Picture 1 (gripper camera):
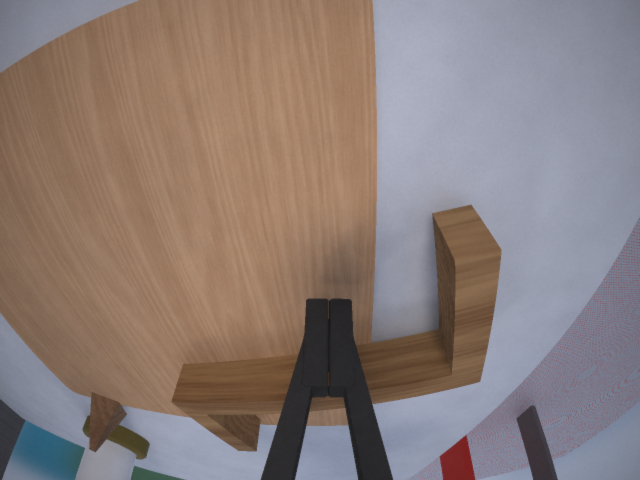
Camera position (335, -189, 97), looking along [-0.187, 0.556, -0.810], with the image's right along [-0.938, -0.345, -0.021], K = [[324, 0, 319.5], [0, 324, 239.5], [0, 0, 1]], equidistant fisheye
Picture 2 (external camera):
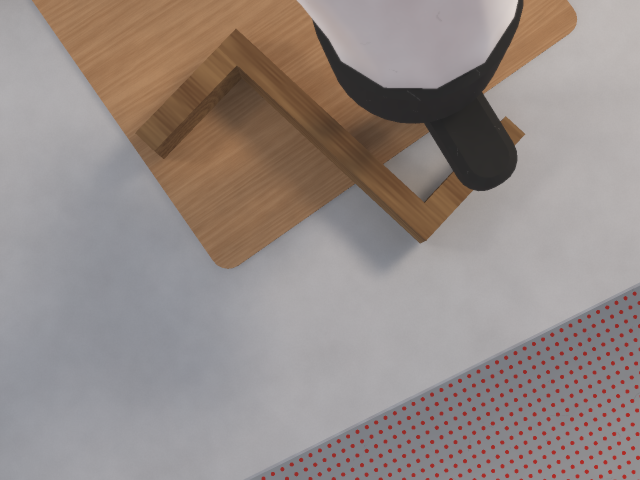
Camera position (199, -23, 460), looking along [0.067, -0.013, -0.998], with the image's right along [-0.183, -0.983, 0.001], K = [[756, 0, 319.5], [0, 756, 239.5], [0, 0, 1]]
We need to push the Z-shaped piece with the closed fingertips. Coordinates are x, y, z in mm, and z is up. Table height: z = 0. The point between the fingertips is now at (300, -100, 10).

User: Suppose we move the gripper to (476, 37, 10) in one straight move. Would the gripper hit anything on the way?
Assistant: No.
